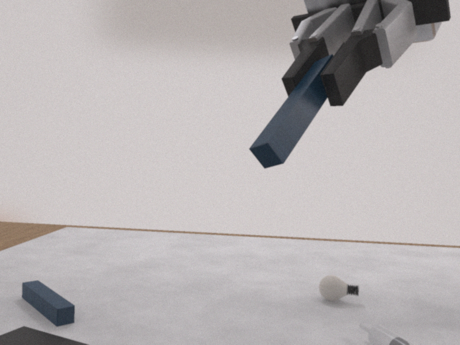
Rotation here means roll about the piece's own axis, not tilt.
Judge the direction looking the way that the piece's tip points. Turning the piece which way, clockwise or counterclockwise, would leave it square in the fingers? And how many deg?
Counterclockwise, 18 degrees
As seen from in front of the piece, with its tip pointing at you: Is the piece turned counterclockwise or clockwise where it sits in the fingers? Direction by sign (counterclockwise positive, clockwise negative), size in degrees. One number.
18
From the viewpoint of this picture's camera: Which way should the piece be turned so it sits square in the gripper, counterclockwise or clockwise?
Clockwise
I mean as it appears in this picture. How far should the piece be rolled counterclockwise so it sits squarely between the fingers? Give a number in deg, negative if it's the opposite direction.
-18
